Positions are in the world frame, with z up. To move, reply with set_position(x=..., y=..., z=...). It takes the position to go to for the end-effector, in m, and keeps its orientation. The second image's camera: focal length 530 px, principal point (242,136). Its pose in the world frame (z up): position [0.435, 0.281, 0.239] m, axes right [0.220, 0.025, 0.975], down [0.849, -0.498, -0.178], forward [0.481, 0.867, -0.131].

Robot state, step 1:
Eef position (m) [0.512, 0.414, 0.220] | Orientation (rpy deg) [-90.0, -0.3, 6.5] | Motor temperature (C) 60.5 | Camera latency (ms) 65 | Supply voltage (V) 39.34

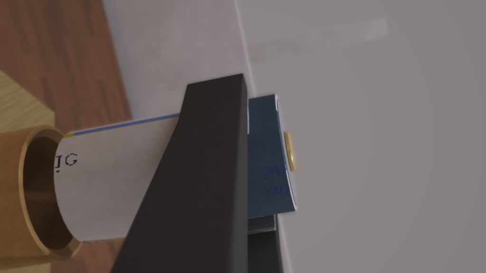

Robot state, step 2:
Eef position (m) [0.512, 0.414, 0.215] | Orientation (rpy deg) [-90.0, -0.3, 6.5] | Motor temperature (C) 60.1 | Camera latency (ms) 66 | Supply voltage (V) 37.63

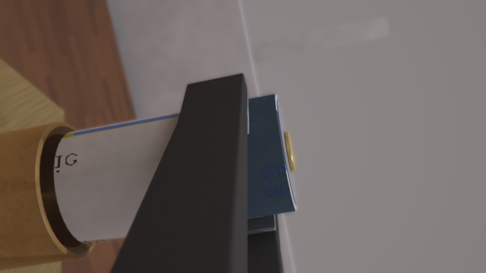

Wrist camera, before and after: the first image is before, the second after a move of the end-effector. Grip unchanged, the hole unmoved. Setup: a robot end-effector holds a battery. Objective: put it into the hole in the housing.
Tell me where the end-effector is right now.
[0.512, 0.414, 0.215]

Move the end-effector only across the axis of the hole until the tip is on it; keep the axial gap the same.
set_position(x=0.512, y=0.414, z=0.215)
